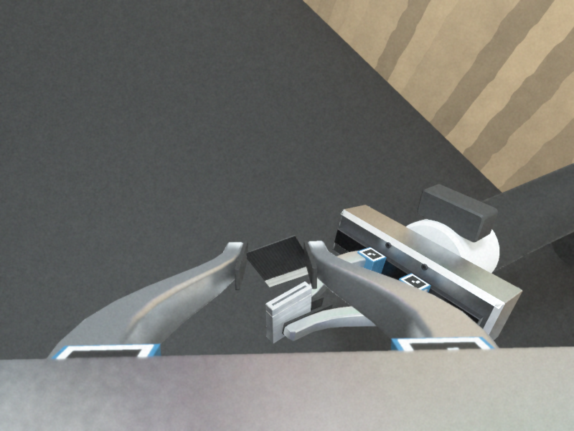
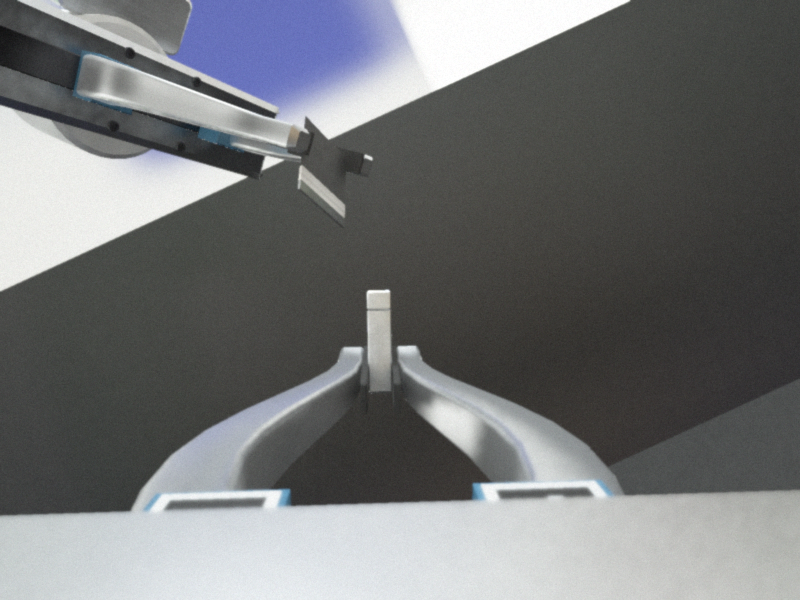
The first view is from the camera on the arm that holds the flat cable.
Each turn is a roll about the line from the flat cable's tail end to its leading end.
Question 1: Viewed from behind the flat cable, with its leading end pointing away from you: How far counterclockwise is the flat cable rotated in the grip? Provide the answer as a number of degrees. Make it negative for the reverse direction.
7
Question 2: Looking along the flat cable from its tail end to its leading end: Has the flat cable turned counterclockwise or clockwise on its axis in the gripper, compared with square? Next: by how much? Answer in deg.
Counterclockwise, 7°
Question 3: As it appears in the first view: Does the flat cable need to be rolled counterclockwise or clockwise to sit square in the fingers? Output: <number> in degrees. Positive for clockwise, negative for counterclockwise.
7
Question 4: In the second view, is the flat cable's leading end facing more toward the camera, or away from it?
Toward
